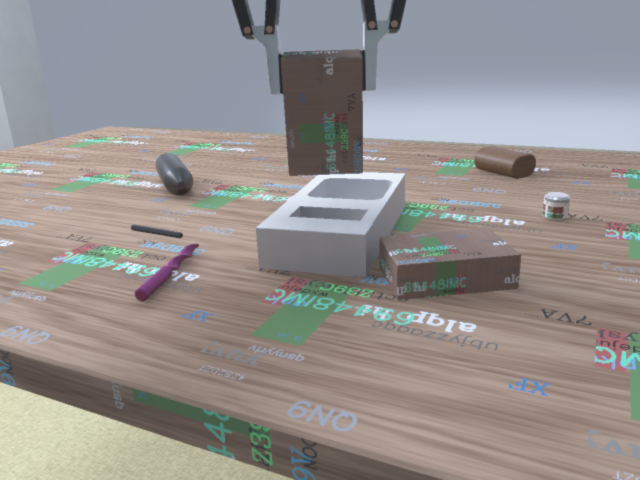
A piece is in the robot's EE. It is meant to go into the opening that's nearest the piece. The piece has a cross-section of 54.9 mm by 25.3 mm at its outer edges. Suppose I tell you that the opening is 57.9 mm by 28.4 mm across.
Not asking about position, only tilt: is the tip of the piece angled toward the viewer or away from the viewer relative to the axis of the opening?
away
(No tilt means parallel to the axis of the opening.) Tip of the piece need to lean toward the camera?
Yes
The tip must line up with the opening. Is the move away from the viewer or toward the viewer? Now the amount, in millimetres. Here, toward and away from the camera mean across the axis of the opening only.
Hard to tell from this view: somewhere between 3.0 mm away and 14.0 mm away. A closer look or another angle would help.
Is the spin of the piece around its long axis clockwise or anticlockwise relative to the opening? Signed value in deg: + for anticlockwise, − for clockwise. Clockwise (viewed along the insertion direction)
+16
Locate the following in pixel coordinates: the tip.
(326, 168)
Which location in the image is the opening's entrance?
(328, 213)
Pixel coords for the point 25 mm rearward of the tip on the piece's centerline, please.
(324, 137)
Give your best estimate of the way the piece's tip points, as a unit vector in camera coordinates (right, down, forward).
[0.04, 0.87, 0.49]
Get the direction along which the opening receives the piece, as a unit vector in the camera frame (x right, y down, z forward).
[0.04, 0.94, 0.35]
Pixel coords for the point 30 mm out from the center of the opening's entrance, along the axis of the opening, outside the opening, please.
(327, 176)
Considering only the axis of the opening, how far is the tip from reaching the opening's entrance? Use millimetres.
37.8 mm
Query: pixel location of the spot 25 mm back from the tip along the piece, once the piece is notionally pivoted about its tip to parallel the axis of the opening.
(324, 135)
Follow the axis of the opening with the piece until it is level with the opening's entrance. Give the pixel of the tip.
(327, 215)
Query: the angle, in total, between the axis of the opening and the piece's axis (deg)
9
